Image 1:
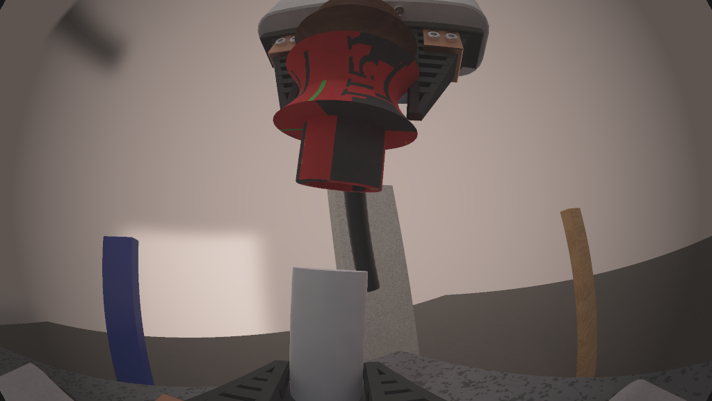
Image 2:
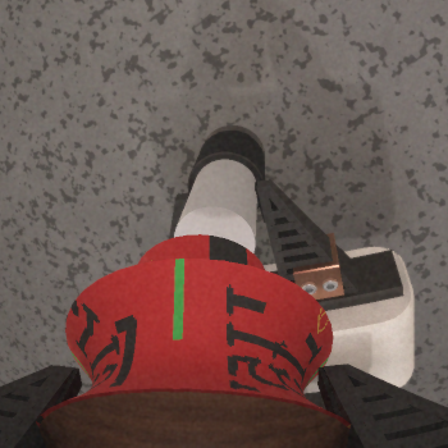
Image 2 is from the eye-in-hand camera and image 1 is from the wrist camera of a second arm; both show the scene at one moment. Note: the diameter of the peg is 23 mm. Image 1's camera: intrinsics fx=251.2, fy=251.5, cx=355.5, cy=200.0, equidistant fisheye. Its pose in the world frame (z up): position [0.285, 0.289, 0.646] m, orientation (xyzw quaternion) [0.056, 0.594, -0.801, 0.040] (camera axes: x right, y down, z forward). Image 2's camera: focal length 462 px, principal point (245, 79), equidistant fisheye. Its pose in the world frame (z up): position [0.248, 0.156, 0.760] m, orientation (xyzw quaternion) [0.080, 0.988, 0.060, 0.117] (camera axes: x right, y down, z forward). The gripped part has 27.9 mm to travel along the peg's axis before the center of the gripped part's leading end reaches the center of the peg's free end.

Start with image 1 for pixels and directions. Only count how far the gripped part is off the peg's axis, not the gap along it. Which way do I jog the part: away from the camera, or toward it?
toward
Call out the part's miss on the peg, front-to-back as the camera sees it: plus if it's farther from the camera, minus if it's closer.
+4.3 mm
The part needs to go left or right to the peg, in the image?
Left
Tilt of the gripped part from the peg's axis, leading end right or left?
left
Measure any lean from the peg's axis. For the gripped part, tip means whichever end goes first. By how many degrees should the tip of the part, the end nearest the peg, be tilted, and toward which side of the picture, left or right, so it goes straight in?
2° to the right
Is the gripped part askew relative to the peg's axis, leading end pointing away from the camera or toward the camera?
away
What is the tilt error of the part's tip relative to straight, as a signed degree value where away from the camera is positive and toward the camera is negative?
+12°
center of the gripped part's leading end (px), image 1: (338, 187)
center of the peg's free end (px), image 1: (330, 269)
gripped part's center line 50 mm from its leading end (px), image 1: (353, 62)
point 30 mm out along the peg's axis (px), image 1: (336, 176)
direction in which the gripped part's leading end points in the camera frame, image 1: [-0.10, 0.99, -0.05]
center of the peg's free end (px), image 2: (214, 243)
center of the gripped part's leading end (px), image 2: (200, 284)
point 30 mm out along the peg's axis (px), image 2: (200, 305)
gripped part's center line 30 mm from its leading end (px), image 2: (197, 397)
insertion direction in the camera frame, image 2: [0.04, -0.14, 0.99]
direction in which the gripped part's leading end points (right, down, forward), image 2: [-0.05, -0.33, 0.94]
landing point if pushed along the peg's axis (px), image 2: (213, 229)
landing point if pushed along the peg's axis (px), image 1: (333, 269)
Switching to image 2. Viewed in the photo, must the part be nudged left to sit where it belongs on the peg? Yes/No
No
